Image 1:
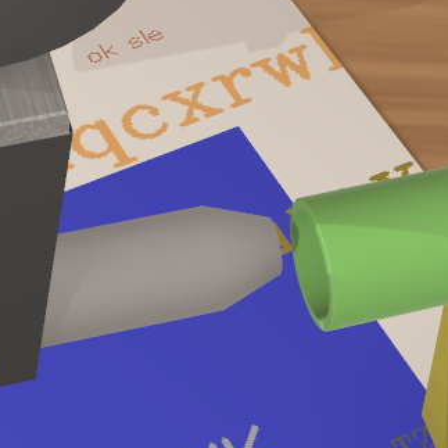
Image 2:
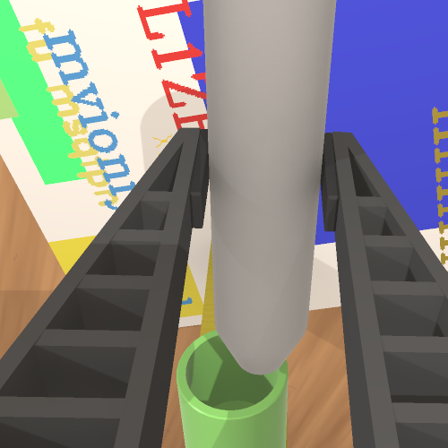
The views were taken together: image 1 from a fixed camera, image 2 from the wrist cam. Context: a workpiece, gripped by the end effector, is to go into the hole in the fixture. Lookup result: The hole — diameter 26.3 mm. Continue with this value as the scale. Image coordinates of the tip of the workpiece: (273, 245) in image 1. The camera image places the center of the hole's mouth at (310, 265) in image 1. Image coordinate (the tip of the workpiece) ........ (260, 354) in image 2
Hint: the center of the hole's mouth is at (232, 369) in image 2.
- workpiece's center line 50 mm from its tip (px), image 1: (63, 288)
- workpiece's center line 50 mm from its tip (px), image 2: (264, 216)
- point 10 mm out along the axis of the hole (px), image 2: (231, 346)
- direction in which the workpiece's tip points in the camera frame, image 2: [-0.04, 0.80, 0.60]
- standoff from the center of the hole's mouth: 0.64 cm
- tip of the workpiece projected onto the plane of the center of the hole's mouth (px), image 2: (260, 368)
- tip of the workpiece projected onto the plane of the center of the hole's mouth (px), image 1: (300, 240)

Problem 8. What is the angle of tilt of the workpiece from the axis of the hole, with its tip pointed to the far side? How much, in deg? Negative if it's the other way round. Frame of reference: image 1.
-1

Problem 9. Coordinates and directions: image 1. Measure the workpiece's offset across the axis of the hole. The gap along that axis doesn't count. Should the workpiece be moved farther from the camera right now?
No

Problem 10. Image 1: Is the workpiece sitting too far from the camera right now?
Yes

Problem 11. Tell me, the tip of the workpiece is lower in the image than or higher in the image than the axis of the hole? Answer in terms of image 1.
higher

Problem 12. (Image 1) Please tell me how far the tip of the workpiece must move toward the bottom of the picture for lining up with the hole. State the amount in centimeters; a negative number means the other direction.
0.62

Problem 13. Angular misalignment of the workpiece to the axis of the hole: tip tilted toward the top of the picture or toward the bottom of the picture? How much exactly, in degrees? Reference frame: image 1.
down, 1°
